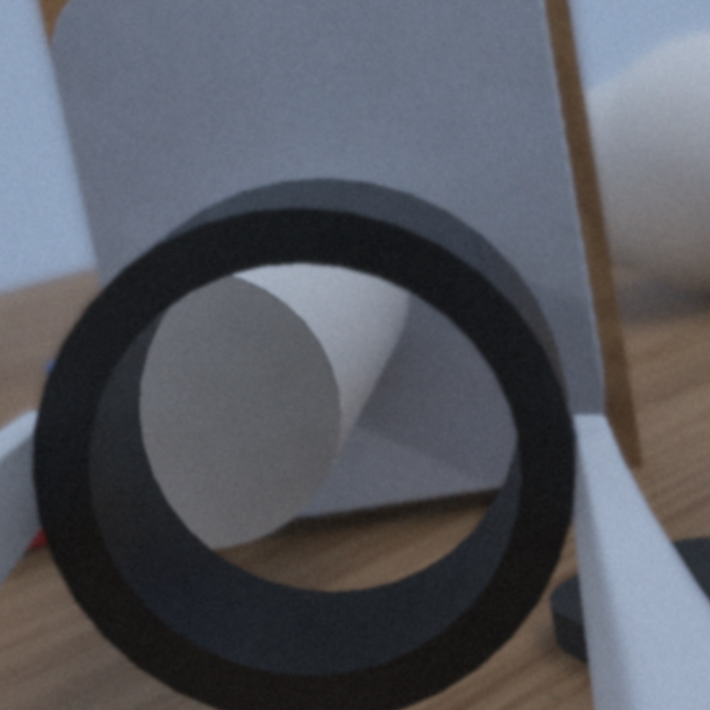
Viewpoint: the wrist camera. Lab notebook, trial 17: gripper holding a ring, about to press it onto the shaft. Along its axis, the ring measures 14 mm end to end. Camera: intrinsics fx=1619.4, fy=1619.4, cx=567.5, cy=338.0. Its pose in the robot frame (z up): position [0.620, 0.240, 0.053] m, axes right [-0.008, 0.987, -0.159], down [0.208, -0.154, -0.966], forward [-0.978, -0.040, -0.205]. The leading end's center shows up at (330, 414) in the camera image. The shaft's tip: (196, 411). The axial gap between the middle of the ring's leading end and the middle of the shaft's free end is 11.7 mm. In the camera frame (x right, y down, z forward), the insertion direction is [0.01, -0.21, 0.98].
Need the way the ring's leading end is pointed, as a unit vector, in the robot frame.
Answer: [-1.00, -0.05, 0.02]

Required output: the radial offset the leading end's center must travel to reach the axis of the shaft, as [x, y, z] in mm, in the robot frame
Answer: [0.0, -12.2, -1.0]

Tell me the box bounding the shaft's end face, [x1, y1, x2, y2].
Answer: [53, 269, 340, 548]

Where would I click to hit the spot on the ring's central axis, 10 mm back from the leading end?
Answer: (313, 457)

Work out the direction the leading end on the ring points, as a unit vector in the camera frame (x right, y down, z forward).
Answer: [-0.04, -0.22, 0.97]

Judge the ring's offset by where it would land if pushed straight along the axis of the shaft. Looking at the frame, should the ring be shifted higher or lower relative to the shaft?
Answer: Lower

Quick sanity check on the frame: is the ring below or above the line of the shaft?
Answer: Above

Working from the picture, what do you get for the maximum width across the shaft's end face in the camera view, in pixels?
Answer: 292 px

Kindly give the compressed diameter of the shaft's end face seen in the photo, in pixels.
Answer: 274 px

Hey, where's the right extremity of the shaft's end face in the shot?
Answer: (340, 411)

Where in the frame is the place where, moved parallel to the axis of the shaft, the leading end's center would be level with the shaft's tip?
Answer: (353, 374)

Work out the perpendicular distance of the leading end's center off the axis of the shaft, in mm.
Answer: 12.2 mm
